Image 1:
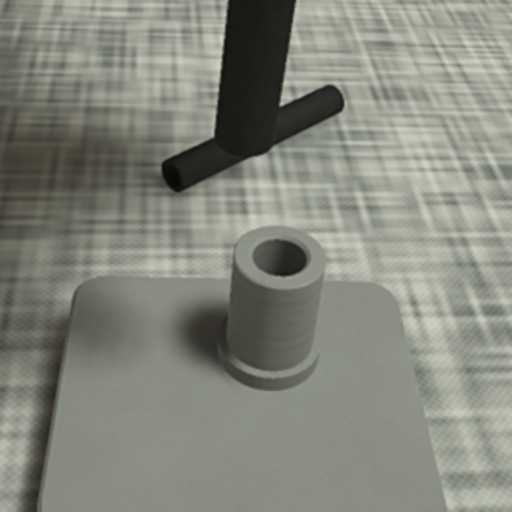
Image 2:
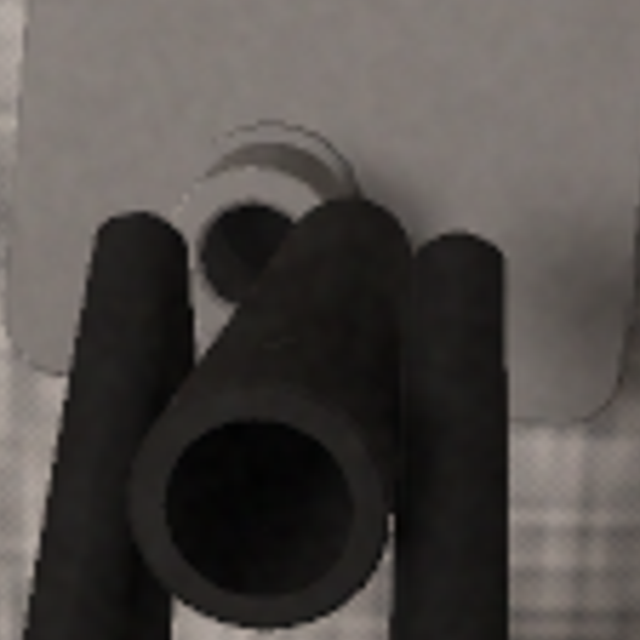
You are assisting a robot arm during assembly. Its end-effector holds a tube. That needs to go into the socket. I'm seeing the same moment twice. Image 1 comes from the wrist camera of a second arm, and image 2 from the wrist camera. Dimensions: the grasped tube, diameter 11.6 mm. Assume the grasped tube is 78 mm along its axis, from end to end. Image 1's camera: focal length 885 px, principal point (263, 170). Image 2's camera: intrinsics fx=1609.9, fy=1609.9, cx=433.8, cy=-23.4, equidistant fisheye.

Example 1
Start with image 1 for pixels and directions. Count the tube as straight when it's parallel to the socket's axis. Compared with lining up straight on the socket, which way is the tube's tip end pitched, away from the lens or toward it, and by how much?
Away from the lens, 2°
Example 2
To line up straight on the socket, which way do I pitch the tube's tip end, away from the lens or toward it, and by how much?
Toward the lens, 2°
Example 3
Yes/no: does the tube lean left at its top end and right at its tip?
no
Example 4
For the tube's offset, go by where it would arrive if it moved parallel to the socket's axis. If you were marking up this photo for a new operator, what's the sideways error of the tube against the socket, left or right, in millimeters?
Left, 10 mm
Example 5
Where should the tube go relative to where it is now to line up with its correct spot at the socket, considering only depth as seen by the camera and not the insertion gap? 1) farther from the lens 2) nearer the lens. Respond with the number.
1
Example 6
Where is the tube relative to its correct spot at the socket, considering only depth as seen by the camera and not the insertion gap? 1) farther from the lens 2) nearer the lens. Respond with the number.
2
